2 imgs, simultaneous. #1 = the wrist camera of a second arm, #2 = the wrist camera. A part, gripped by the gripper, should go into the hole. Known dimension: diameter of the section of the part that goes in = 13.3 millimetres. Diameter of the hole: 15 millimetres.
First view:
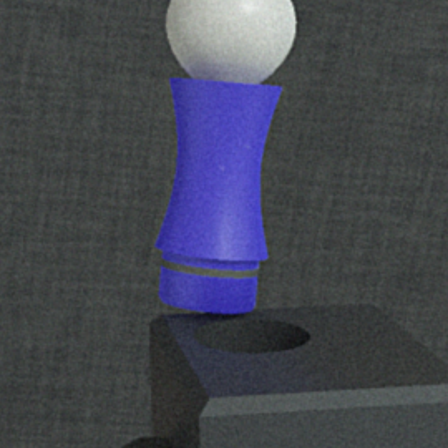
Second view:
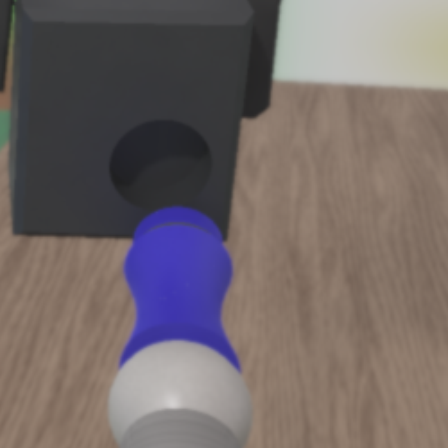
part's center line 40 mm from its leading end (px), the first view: [231, 15]

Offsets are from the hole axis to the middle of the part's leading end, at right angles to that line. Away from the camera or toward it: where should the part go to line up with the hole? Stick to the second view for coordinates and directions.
Toward it
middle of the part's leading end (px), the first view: [206, 304]
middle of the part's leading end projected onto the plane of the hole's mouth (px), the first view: [206, 311]
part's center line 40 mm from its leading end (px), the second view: [179, 417]
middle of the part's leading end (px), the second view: [177, 242]
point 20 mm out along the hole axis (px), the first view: [248, 181]

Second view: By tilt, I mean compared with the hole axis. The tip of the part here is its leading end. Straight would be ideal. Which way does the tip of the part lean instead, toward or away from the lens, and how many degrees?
Toward the lens, 2°

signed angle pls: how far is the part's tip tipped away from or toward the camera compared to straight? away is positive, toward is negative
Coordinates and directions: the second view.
-2°
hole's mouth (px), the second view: [160, 165]
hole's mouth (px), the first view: [251, 335]
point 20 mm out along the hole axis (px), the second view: [179, 230]

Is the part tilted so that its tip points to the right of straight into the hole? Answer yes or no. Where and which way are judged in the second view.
yes
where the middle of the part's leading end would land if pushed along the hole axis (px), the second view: [176, 239]
